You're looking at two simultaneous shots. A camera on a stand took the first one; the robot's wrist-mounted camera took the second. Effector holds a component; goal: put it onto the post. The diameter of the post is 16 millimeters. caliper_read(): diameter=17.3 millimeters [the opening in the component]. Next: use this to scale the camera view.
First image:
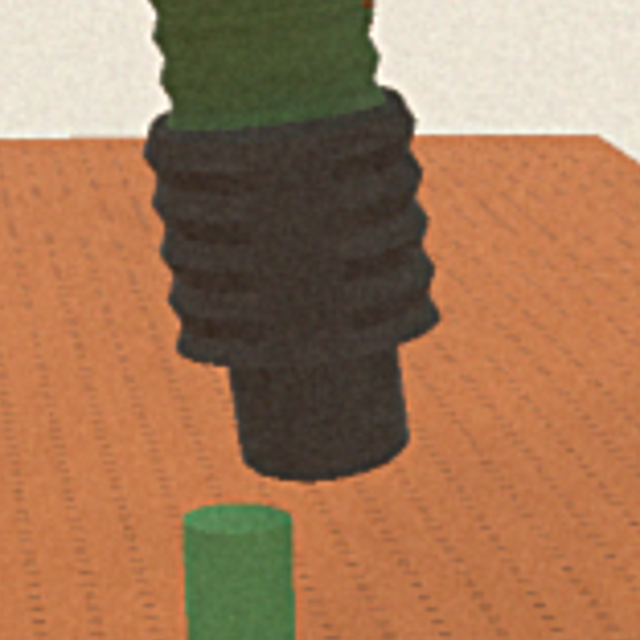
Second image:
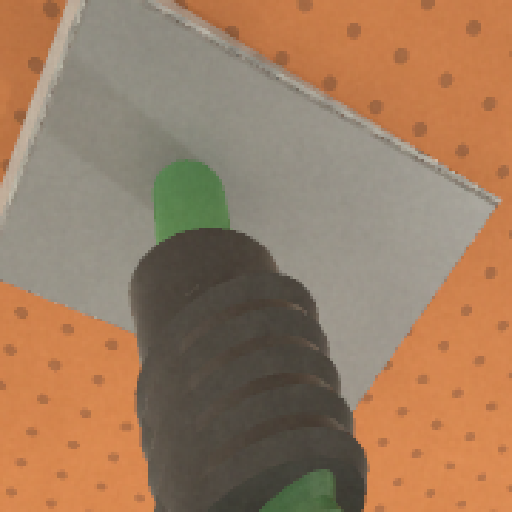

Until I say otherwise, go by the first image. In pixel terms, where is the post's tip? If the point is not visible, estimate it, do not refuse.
(237, 518)
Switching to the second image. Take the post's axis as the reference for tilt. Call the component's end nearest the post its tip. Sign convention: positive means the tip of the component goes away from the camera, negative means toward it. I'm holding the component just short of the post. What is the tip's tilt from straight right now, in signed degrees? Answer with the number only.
-11
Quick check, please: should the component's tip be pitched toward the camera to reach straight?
No
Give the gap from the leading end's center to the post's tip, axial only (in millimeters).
9 mm
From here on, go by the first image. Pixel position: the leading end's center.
(325, 446)
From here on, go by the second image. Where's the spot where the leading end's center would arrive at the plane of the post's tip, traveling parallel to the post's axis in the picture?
(202, 265)
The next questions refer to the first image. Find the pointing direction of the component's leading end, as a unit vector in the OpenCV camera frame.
[0.07, 0.82, 0.56]
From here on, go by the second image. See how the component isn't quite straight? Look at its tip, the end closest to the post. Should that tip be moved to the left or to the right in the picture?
Right
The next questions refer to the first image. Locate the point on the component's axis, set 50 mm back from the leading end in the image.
(277, 121)
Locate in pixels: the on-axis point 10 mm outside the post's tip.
(234, 451)
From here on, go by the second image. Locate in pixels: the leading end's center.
(205, 291)
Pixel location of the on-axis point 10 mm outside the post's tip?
(212, 374)
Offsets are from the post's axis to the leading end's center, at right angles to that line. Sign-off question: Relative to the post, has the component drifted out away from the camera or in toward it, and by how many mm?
In toward the camera, 15 mm
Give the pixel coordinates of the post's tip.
(208, 342)
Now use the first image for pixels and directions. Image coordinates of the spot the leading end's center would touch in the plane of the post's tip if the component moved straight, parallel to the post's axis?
(327, 502)
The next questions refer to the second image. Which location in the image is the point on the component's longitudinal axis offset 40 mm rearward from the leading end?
(251, 477)
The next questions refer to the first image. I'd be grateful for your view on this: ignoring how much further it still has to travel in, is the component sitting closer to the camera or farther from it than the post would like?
farther
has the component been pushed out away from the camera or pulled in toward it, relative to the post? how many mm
pushed out away from the camera, 8 mm
